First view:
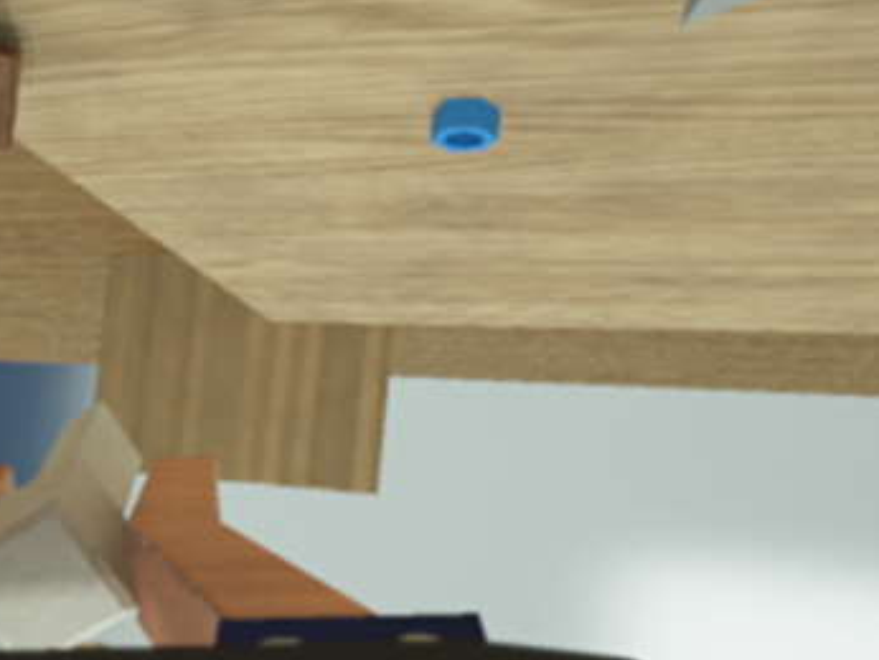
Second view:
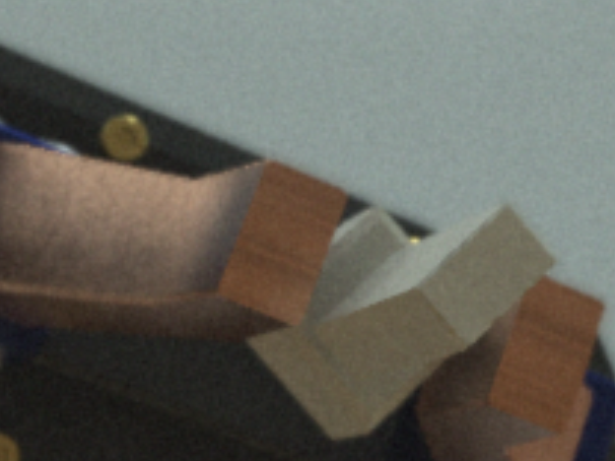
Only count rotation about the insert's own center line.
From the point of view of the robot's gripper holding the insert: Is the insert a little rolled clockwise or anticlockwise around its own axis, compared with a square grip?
Anticlockwise

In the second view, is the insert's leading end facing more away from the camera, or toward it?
Toward
